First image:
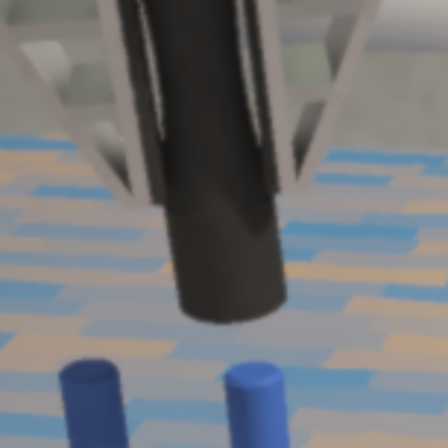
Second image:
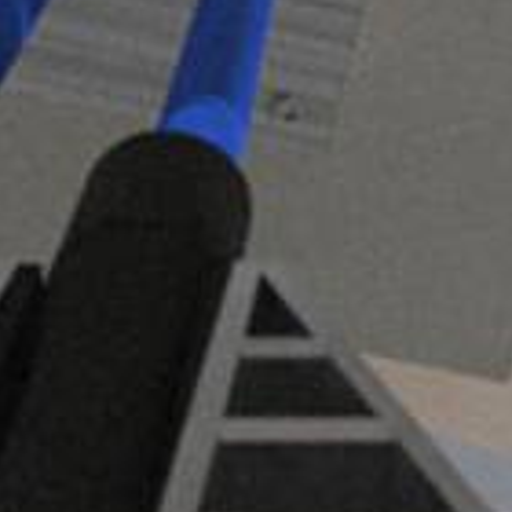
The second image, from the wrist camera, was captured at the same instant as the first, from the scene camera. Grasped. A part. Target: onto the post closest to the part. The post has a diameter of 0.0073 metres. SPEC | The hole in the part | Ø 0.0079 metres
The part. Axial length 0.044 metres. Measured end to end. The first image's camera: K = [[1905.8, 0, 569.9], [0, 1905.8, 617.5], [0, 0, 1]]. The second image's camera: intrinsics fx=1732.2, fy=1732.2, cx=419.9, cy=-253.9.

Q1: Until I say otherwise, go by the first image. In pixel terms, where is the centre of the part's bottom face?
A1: (233, 302)

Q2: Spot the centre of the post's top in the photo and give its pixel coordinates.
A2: (252, 370)

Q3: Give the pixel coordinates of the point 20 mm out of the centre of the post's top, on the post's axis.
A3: (237, 211)

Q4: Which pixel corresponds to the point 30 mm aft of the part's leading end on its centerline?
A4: (197, 52)

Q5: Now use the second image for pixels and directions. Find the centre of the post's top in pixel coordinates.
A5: (200, 139)

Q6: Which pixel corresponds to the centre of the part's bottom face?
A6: (168, 204)

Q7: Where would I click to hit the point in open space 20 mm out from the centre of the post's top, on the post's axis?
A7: (169, 260)

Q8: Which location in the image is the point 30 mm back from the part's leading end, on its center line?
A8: (86, 467)

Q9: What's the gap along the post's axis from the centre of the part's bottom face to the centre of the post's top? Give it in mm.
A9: 9.3 mm

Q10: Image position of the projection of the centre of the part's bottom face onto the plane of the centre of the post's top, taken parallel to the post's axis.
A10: (183, 152)

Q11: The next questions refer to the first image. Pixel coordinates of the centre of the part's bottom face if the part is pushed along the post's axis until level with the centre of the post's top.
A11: (241, 375)

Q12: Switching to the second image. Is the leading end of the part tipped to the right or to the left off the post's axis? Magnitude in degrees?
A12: right, 1°

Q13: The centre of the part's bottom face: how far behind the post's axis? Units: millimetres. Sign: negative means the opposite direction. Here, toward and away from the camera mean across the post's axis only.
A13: 1.4

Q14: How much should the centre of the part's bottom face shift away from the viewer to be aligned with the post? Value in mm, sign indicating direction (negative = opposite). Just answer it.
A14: -1.4

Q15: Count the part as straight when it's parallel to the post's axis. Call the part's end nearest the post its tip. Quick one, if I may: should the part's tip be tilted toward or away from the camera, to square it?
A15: Away

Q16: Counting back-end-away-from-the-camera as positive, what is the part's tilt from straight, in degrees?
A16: 4 degrees
